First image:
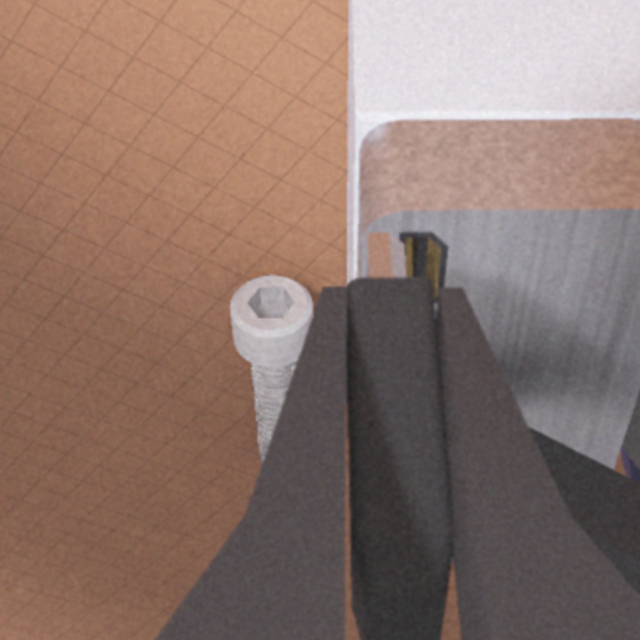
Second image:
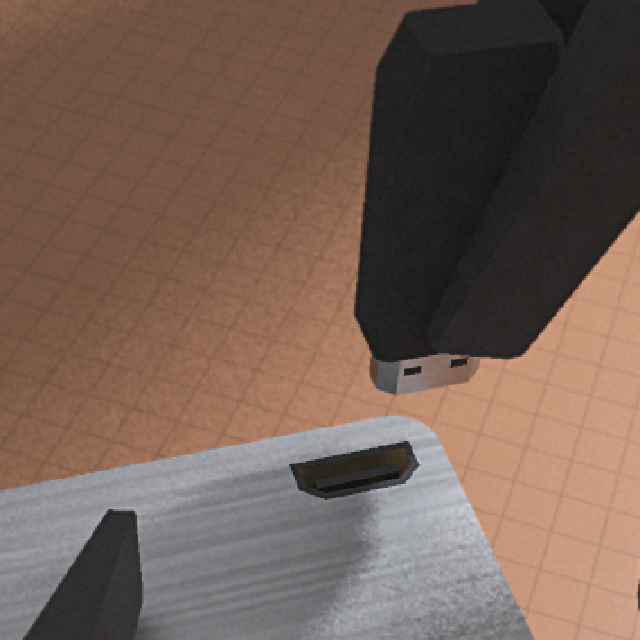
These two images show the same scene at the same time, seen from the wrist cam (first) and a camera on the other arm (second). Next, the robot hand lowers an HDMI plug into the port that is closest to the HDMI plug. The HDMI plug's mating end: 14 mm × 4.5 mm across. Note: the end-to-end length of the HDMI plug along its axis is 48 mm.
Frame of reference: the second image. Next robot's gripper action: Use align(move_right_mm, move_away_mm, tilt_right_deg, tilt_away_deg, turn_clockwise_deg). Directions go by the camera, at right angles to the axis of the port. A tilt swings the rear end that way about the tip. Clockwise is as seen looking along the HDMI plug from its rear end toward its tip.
align(-7.1, -9.6, 0, 0, 0)
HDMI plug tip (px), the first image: [384, 269]
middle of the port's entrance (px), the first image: [421, 272]
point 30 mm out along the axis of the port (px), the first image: [435, 455]
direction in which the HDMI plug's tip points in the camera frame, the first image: [-0.03, -0.76, 0.65]
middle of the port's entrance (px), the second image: [357, 471]
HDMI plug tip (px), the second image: [426, 377]
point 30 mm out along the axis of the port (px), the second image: [376, 295]
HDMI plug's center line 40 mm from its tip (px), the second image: [470, 102]
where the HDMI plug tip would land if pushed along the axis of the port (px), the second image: [418, 424]
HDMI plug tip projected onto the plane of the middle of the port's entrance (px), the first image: [381, 219]

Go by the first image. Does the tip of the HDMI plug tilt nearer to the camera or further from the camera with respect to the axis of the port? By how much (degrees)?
0°
